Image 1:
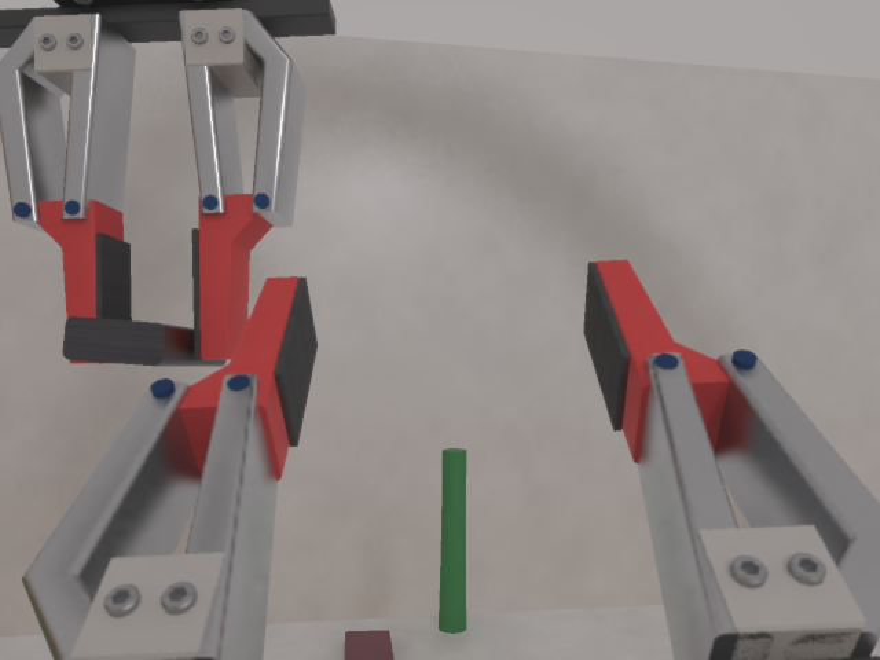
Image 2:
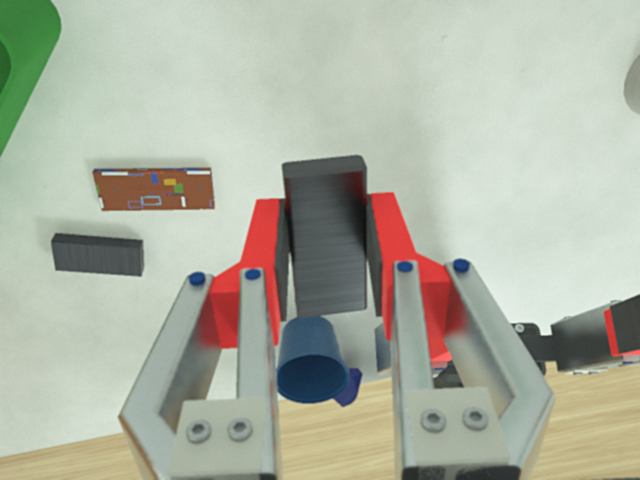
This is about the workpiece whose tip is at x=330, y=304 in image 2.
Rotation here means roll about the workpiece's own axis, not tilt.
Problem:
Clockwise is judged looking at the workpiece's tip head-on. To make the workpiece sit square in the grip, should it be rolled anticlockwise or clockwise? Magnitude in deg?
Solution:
anticlockwise, 6 degrees
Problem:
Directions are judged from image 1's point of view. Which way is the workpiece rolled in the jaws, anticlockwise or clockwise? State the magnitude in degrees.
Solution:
clockwise, 6 degrees
